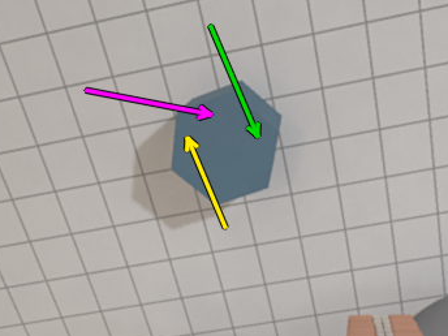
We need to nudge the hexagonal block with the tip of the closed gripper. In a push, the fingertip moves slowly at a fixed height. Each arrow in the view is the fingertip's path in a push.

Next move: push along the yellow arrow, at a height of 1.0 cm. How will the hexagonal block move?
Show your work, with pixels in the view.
The push goes from (225, 227) to (187, 138).
In the view, it goes mostly up.
The center of mass is at (229, 141). Projected to the push's height, it's at (231, 137).
The push's line passes left of the center of mass.
Pushing up, left of the center of mass, turns it clockwise.
Answer: It slides, and turns clockwise by about 40° (seen from above).
